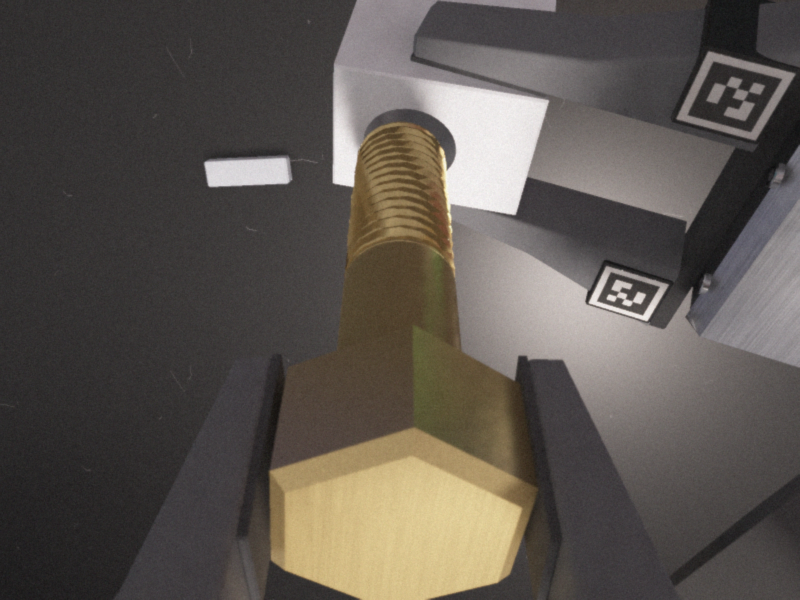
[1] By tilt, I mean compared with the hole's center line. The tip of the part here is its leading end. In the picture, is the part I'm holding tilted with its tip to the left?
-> Yes
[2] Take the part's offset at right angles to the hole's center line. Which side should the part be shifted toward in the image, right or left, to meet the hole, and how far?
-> Right, 1.3 mm
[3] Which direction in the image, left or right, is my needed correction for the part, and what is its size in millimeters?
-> Right, 1.3 mm
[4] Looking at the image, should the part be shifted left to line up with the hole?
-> No
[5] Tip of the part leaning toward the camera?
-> No
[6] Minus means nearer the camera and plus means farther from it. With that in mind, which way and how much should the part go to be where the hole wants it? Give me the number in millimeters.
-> -1.2 mm
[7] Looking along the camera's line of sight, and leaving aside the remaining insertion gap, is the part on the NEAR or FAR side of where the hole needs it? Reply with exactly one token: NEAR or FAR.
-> FAR
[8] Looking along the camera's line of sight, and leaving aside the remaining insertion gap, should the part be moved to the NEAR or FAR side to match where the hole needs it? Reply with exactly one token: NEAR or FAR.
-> NEAR
